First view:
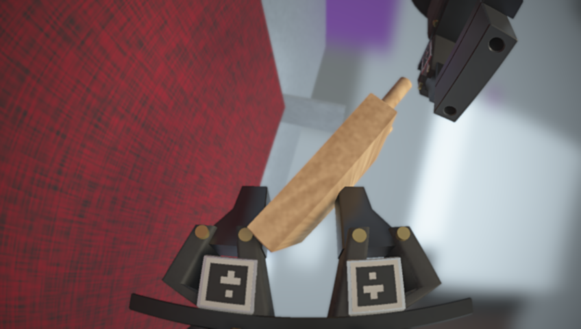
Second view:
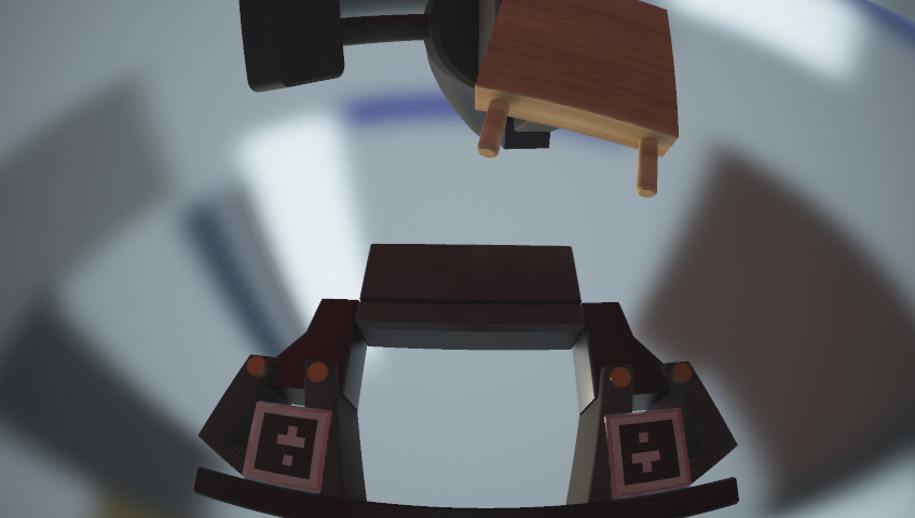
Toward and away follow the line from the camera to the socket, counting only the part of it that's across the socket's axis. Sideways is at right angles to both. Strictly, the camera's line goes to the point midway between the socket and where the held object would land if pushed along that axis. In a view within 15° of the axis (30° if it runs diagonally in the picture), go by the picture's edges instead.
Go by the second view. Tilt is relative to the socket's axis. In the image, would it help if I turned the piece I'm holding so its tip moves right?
Yes

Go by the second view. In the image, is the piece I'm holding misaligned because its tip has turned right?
No

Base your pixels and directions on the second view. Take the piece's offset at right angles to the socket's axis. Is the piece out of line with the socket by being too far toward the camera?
Yes

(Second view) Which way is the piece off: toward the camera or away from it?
Toward the camera, 20.0 mm.

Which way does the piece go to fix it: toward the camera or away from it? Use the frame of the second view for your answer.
Away from the camera, 20.0 mm.

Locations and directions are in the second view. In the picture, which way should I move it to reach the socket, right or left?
left

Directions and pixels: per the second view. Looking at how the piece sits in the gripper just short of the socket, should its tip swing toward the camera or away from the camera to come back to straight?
Its tip should swing 20° toward the camera.

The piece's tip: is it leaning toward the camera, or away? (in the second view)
away
